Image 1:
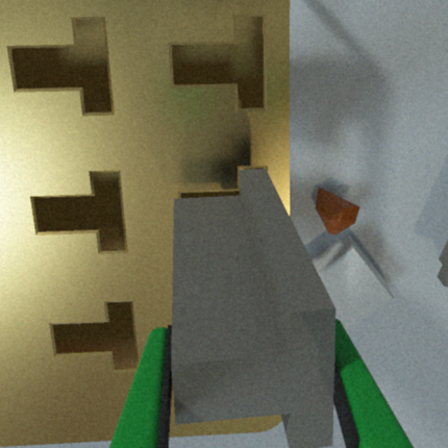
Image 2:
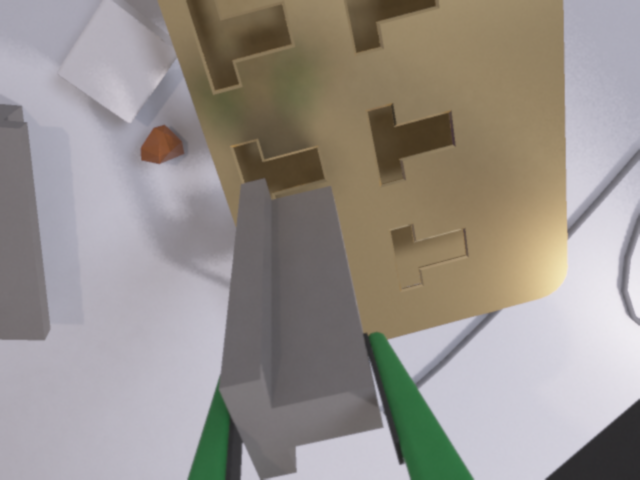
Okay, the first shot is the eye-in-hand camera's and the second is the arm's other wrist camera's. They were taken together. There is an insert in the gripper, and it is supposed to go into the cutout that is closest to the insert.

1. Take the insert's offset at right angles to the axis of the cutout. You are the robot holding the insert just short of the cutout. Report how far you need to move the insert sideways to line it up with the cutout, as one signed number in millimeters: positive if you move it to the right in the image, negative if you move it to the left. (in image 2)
-1.3 mm
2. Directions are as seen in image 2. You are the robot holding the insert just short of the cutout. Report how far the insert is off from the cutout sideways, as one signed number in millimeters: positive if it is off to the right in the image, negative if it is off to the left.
+1.3 mm
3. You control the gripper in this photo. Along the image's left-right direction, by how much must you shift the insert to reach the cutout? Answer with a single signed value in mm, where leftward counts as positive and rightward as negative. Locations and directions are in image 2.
+1.3 mm
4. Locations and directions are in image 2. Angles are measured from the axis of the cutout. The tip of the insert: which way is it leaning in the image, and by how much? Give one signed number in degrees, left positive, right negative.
-4°
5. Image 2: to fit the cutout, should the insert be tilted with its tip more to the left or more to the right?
left
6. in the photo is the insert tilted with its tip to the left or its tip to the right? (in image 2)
right
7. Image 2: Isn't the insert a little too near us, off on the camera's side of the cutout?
No
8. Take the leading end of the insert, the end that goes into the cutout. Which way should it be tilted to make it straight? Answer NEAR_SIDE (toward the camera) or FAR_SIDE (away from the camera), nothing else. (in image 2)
FAR_SIDE
